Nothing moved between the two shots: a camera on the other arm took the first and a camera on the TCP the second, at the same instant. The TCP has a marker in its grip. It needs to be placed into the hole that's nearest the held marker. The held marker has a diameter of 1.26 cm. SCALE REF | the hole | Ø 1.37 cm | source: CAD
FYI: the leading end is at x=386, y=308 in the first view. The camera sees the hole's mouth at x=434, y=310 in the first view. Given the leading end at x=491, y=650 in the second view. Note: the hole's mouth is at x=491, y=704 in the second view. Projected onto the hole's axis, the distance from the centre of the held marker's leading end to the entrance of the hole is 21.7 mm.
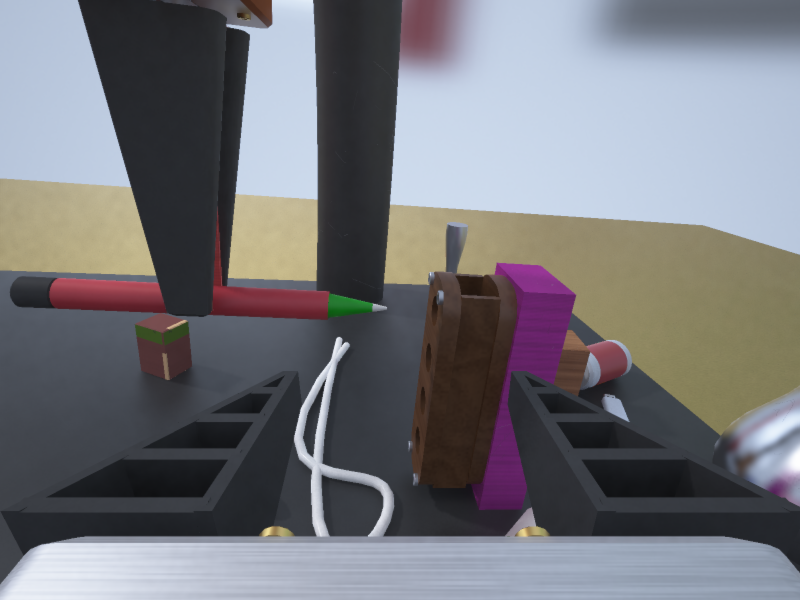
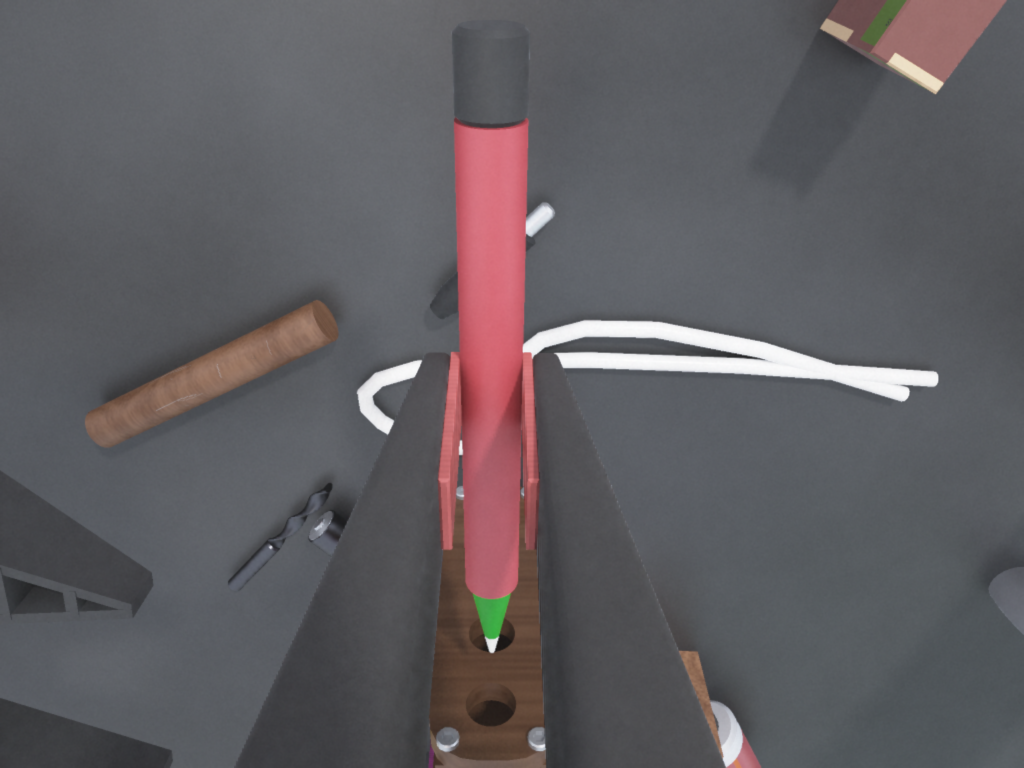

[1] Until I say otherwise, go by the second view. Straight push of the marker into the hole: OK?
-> Yes. It's lined up and straight, so guide it straight in.
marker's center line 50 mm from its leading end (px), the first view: x=271, y=303
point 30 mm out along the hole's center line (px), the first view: x=368, y=307
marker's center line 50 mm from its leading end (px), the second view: x=491, y=500
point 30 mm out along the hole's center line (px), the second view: x=490, y=628
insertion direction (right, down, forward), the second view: [-0.01, 0.84, 0.53]
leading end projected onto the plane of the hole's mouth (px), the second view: x=492, y=704
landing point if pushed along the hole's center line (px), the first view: x=434, y=310
